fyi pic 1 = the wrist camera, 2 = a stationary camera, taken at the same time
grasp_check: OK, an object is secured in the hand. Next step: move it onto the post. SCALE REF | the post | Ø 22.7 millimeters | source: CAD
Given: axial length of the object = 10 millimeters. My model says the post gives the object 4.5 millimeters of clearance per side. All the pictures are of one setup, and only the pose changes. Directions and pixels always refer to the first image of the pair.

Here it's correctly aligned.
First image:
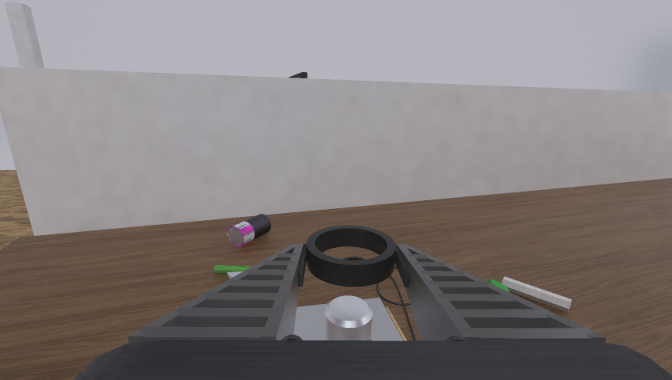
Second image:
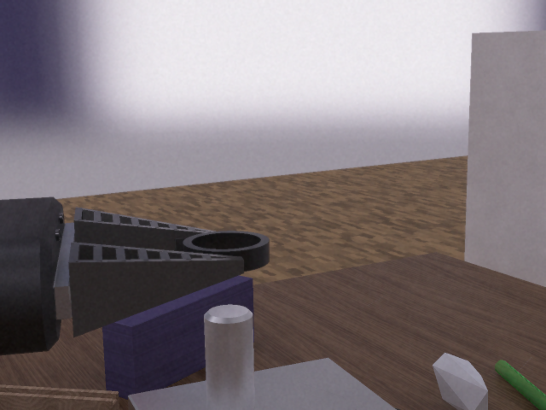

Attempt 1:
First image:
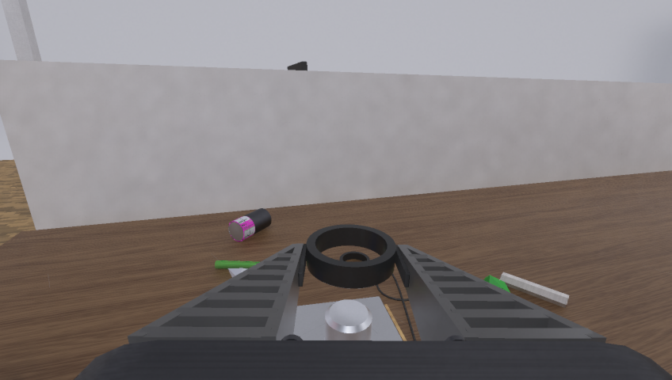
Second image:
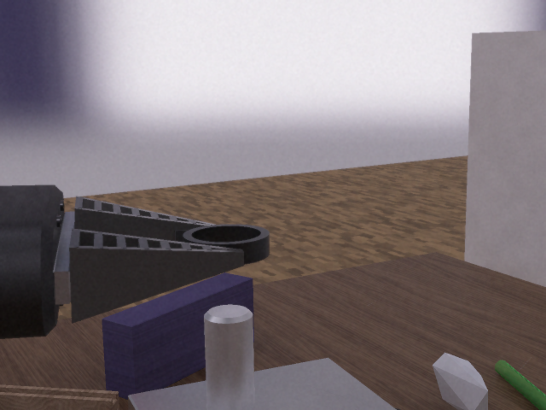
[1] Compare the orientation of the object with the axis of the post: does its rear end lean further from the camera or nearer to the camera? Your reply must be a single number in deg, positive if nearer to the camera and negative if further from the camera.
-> 0
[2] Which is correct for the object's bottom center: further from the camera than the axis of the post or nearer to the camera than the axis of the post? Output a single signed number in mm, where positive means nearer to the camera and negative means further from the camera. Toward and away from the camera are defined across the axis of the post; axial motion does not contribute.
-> 0
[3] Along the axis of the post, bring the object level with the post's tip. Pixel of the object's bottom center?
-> (348, 312)

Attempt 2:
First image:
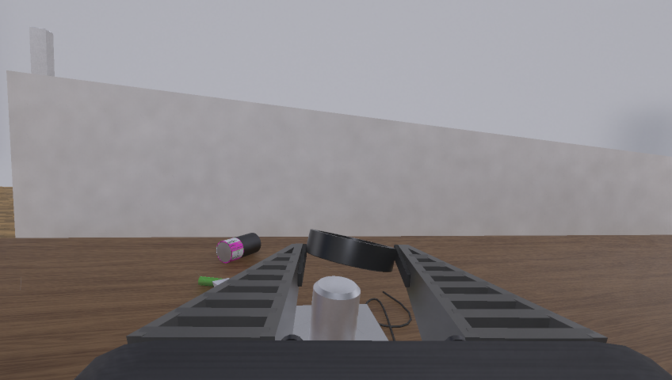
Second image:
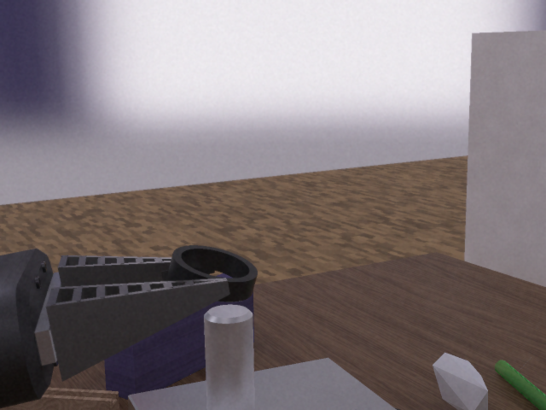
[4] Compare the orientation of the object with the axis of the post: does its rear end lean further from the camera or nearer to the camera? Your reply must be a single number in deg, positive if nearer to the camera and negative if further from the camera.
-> -15
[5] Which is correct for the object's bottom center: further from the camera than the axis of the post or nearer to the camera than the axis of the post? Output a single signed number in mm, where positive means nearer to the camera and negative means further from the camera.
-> +8
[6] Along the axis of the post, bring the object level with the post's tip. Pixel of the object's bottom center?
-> (344, 293)
